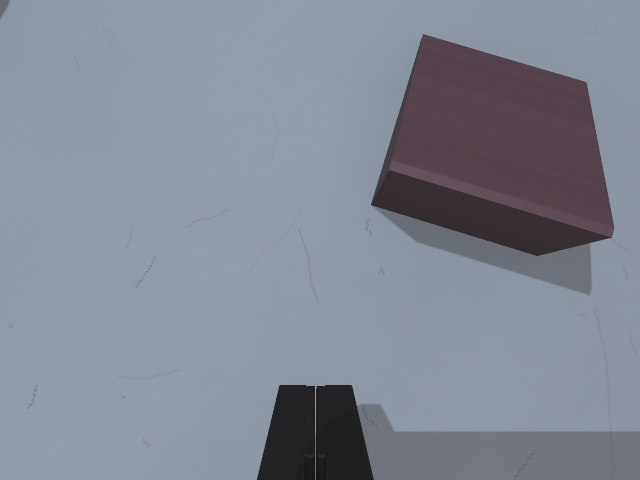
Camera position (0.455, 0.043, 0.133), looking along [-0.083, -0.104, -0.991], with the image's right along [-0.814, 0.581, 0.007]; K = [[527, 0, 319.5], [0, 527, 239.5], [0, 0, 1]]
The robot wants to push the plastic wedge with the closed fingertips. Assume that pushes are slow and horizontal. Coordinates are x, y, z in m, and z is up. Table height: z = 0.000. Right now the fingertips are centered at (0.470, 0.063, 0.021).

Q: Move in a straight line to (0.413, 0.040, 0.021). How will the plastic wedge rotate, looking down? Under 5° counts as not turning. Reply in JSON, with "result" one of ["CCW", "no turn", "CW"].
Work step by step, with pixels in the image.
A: The push goes from (315, 434) to (468, 186).
In the image, it goes mostly up.
The center of mass is at (485, 155). Projected to the push's height, it's at (499, 142).
The push's line passes through the center of mass.
Pushing up, through the center of mass, slides it with almost no turn.
Answer: {"result": "no turn"}

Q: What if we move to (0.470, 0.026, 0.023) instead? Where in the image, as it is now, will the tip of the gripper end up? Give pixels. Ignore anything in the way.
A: (212, 285)
